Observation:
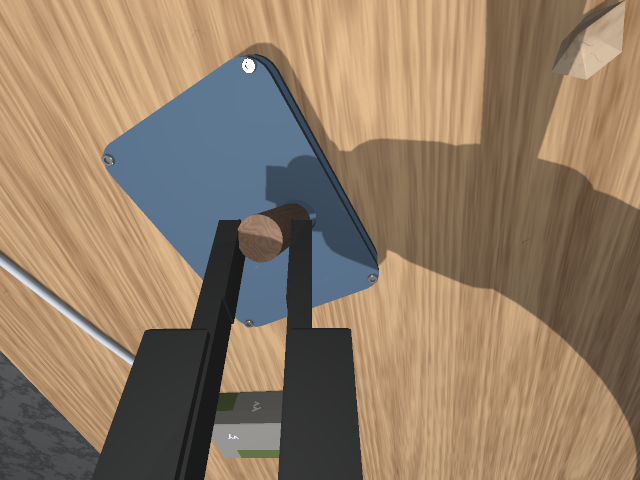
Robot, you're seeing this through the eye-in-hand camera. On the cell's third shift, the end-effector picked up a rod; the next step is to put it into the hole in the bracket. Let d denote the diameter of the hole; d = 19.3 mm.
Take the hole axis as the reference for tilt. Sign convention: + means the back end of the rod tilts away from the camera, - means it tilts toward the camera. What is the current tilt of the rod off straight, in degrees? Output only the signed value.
-17
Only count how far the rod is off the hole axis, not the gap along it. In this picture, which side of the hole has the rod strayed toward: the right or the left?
It has strayed toward the left.
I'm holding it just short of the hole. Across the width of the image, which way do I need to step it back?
To the right.
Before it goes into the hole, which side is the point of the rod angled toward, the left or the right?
It's angled toward the right.
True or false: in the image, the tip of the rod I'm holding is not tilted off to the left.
True
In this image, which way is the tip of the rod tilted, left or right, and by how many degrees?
Right, 12 degrees
